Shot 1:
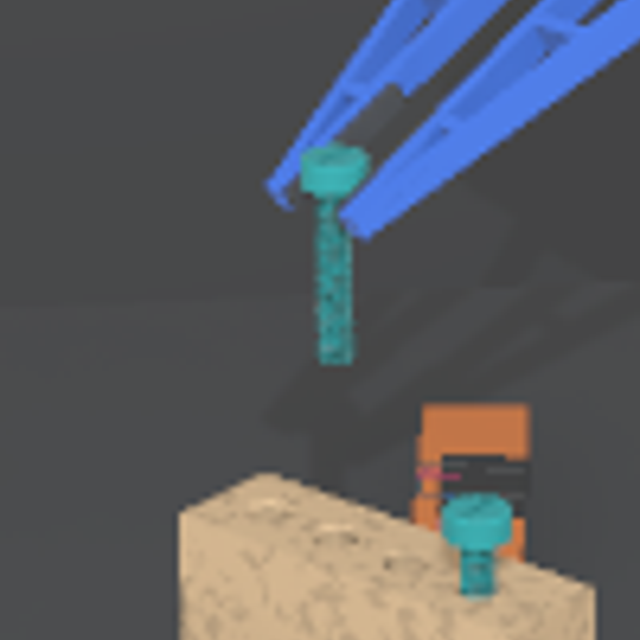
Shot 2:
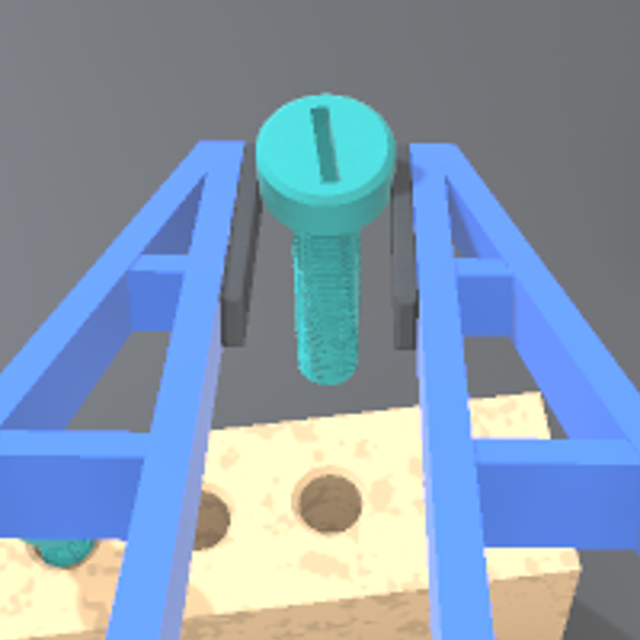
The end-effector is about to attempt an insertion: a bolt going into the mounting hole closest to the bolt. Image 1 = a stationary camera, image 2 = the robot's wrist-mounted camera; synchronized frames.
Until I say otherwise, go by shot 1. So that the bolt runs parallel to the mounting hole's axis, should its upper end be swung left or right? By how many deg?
0°
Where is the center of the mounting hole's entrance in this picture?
(336, 535)
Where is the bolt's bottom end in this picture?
(336, 357)
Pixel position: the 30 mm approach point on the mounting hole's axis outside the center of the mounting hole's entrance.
(335, 370)
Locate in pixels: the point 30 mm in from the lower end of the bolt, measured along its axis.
(334, 186)
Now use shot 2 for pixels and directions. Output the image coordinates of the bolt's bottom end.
(328, 360)
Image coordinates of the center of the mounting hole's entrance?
(330, 501)
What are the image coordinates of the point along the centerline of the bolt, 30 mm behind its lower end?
(325, 182)
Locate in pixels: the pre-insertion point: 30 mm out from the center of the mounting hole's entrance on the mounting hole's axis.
(328, 370)
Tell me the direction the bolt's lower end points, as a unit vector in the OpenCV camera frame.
[0.02, 0.59, 0.80]
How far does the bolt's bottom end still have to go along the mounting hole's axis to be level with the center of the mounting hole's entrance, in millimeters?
32.4 mm
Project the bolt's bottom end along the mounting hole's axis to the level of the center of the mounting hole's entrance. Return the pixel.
(330, 502)
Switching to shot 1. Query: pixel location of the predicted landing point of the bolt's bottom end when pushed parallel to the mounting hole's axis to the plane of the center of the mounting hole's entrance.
(337, 535)
